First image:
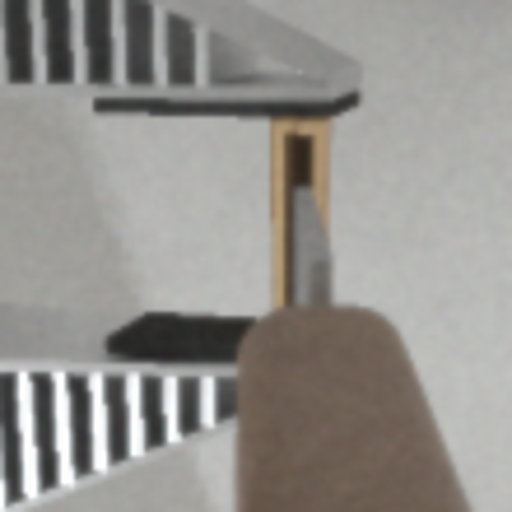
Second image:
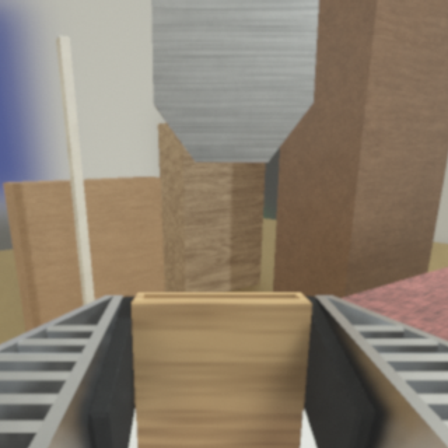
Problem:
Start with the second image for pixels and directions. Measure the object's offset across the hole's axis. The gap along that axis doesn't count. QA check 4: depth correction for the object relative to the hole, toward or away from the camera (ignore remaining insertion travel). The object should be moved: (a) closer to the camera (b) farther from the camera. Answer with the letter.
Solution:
a
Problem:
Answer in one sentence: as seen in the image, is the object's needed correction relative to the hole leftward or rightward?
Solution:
Its needed correction is leftward.
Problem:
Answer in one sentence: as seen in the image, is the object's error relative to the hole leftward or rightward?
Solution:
Its error is rightward.
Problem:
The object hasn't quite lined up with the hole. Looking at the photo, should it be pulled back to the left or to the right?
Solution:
It should be pulled back to the left.
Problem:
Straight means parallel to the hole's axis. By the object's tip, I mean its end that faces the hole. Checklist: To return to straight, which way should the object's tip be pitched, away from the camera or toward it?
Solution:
The tip should be pitched 4° away from the camera.
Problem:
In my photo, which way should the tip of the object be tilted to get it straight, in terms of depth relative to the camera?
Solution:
Away from the camera
